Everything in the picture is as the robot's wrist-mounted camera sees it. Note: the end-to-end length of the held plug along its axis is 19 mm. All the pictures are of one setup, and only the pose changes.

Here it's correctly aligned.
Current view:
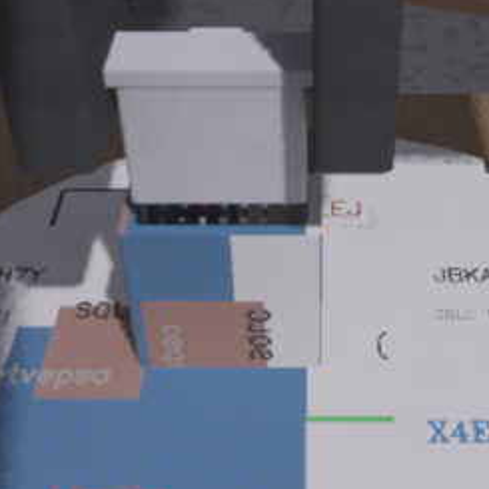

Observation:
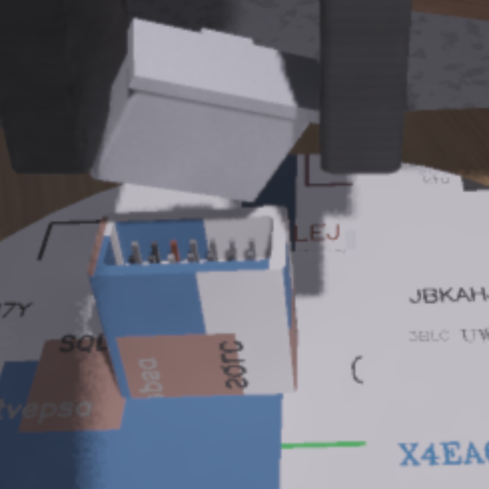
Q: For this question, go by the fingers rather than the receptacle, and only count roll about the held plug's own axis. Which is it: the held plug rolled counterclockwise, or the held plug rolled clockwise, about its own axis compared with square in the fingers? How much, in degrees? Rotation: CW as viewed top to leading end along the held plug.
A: 8.8° counterclockwise
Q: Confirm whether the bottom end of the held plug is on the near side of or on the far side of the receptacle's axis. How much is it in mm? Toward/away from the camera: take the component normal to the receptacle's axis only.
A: 2 mm to the far side
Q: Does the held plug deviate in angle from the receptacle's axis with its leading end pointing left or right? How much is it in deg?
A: 25.0° left
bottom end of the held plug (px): (174, 166)

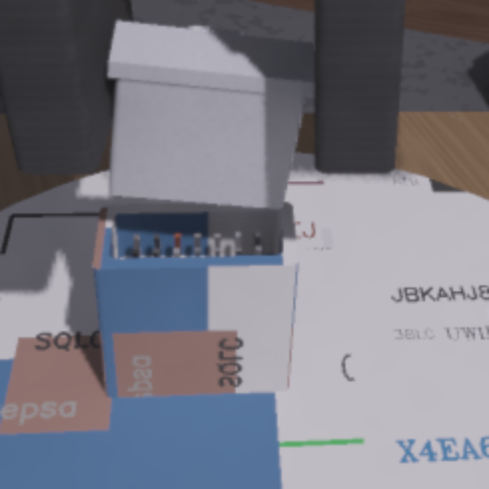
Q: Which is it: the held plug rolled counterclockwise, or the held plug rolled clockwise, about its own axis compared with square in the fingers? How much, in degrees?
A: 4.1° counterclockwise
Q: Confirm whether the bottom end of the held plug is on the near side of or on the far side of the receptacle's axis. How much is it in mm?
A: 2 mm to the far side
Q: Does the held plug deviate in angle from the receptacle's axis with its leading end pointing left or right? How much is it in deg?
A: 6.2° left
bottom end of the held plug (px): (197, 182)

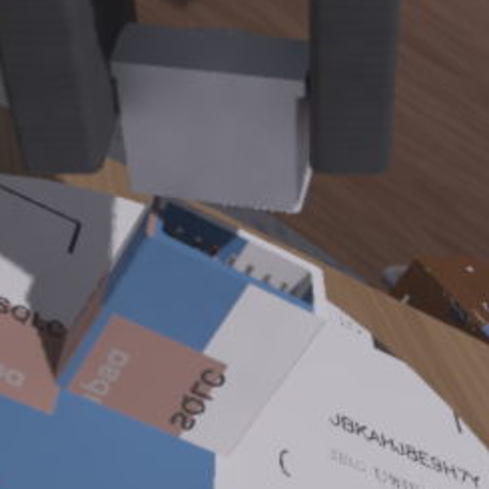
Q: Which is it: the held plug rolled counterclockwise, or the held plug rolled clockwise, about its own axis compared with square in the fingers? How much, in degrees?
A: 10.3° clockwise
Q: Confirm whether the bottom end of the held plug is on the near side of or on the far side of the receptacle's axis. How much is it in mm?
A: 1 mm to the far side
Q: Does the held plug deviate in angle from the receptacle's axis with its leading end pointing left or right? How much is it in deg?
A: 26.6° right
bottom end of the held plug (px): (221, 183)

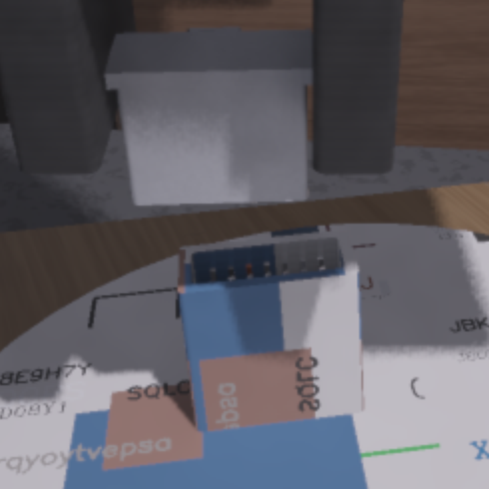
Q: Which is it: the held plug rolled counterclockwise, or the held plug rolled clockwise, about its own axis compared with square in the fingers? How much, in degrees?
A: 2.4° counterclockwise
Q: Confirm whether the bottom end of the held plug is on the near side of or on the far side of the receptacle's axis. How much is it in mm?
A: 10 mm to the near side
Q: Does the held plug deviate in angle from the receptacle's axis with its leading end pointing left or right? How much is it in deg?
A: 1.5° left
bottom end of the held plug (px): (221, 183)

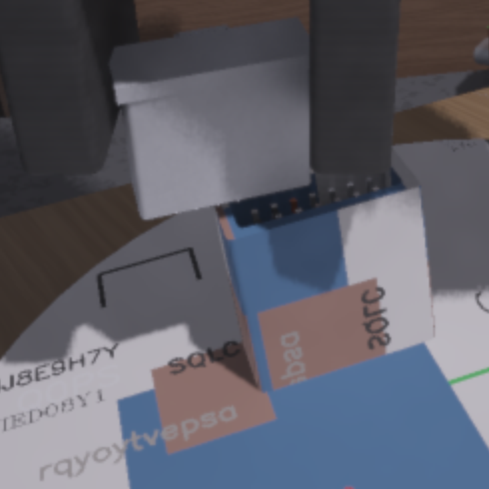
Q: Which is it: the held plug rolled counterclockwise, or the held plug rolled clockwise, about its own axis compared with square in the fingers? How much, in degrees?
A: 18.0° counterclockwise
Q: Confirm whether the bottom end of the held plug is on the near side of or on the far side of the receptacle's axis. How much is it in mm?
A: 0 mm
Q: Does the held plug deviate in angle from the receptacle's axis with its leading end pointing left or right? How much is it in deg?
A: 6.3° left
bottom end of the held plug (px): (221, 183)

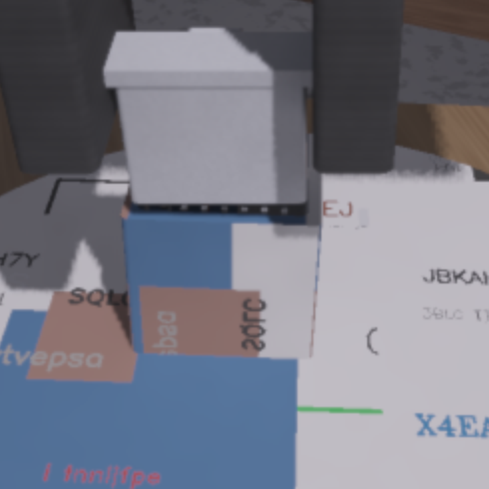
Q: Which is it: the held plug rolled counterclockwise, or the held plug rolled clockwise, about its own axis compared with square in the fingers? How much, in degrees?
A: 0.0°
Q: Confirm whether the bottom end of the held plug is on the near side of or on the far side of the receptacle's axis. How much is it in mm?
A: 3 mm to the near side
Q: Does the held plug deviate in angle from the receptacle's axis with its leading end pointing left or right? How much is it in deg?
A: 3.1° right
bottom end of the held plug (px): (221, 183)

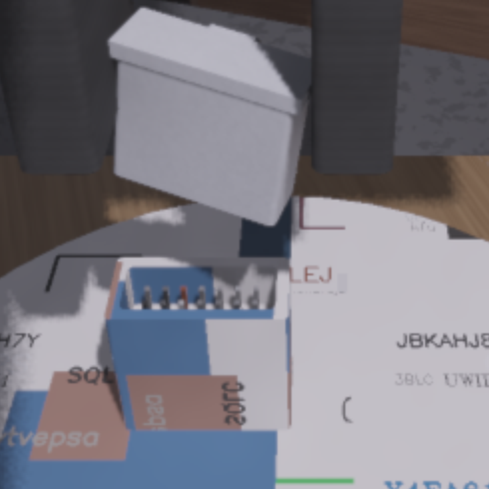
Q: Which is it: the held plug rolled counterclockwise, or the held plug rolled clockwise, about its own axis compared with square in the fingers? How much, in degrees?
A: 17.6° clockwise
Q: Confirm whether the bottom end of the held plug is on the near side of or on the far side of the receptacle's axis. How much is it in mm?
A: 3 mm to the near side
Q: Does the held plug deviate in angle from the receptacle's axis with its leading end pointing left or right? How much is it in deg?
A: 8.3° left
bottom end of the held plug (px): (203, 182)
